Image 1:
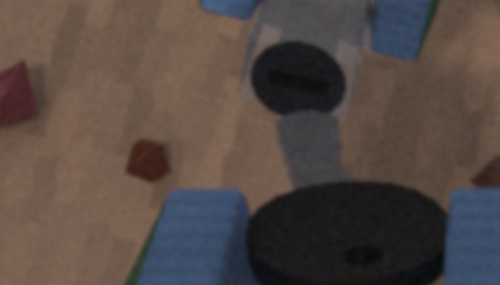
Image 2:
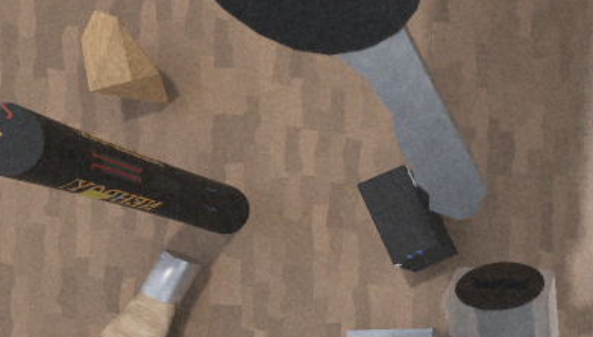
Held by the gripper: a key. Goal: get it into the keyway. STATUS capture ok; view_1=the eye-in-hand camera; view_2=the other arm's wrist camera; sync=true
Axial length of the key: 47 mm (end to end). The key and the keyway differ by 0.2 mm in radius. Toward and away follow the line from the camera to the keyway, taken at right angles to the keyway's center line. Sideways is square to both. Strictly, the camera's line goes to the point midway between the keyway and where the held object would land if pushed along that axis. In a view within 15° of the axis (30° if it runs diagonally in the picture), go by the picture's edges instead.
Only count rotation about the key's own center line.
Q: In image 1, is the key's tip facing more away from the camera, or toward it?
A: away

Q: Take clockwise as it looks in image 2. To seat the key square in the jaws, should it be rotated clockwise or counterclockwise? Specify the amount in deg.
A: 4 deg counterclockwise
